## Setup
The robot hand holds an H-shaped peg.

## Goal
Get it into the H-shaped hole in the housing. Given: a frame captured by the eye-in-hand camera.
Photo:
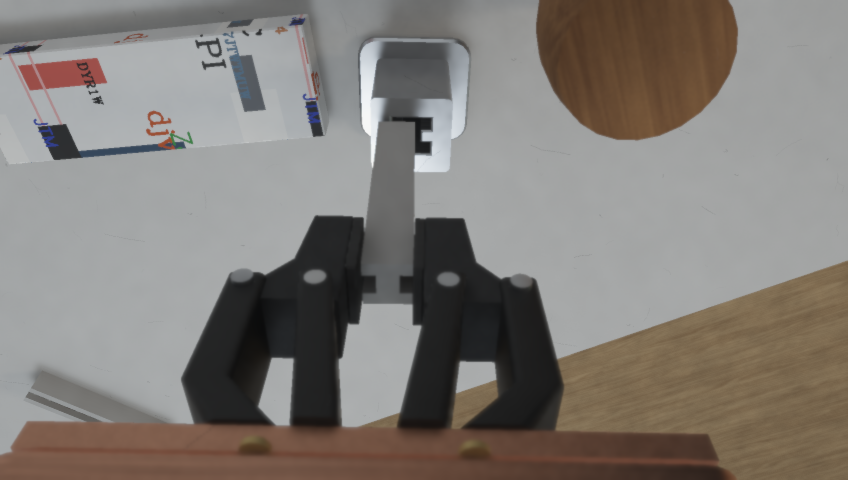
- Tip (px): (396, 138)
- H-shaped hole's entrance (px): (411, 136)
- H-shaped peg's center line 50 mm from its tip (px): (391, 220)
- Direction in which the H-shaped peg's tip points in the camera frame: [-0.01, -0.58, 0.81]
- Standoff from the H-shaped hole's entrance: 2.2 mm
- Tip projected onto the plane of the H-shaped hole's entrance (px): (397, 135)
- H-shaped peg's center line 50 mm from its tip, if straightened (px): (391, 220)

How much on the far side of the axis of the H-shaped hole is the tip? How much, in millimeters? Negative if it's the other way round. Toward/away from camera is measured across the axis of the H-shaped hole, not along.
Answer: -0.1

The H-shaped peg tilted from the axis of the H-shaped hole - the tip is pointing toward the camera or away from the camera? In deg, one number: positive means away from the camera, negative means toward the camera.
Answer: 0
